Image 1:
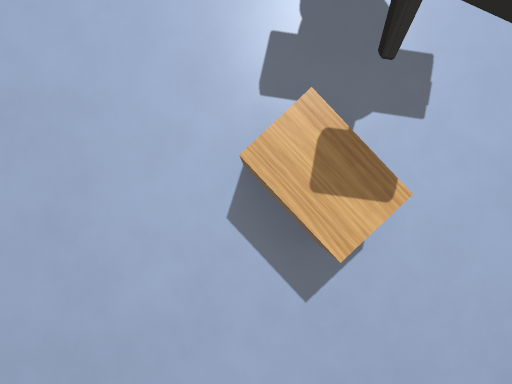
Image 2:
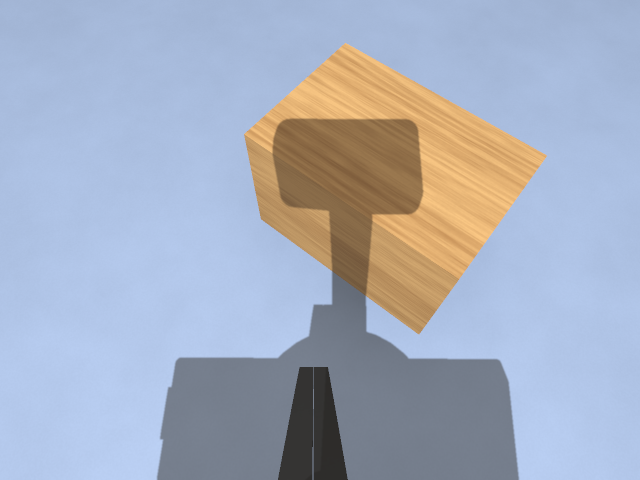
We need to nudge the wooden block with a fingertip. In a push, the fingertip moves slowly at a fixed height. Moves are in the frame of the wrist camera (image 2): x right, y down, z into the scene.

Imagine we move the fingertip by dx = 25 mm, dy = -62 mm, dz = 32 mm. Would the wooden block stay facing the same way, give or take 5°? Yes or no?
Yes
